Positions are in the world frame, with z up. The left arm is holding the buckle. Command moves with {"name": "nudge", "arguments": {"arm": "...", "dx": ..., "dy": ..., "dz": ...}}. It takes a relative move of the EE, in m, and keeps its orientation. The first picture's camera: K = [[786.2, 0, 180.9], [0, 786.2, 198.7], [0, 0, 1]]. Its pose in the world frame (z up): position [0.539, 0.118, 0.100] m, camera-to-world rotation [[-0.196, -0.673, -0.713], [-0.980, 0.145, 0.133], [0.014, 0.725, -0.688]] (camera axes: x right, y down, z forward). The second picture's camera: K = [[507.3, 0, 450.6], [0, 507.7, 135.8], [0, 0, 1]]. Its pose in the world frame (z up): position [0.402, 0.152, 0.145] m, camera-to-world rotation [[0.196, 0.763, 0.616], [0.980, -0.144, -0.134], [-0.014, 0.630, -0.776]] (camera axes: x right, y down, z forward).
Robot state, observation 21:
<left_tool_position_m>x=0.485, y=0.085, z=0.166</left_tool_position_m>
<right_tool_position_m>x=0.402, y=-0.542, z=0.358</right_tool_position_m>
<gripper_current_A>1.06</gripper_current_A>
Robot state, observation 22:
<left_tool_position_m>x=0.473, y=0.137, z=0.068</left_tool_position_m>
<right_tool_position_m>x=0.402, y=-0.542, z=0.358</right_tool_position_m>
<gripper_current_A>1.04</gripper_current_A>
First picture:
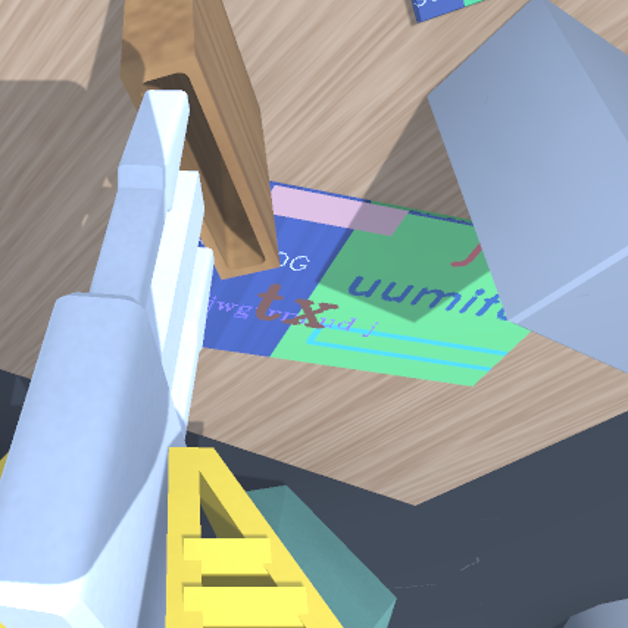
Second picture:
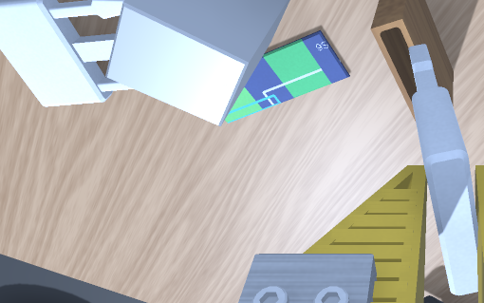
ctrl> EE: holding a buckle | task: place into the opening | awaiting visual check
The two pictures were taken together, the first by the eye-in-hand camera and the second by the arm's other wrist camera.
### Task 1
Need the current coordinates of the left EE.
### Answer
x=0.473, y=0.137, z=0.068
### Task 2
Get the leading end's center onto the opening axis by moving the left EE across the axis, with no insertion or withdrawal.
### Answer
{"name": "nudge", "arguments": {"arm": "left", "dx": -0.003, "dy": -0.003, "dz": 0.000}}
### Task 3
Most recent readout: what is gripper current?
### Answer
1.04 A
